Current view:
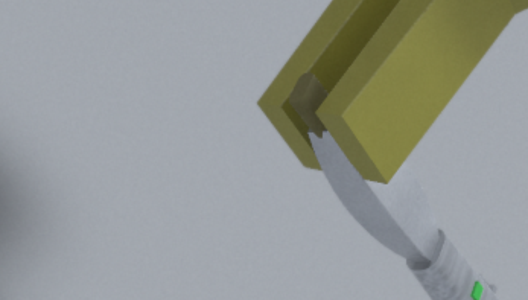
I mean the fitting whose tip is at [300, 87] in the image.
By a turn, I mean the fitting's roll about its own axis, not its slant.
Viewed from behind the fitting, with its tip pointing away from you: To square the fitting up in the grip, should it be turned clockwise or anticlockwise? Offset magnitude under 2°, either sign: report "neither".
Anticlockwise

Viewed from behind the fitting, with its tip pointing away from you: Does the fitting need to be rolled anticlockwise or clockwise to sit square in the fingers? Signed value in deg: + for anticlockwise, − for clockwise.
13

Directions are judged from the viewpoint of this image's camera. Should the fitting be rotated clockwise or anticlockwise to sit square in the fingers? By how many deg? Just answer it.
13° clockwise
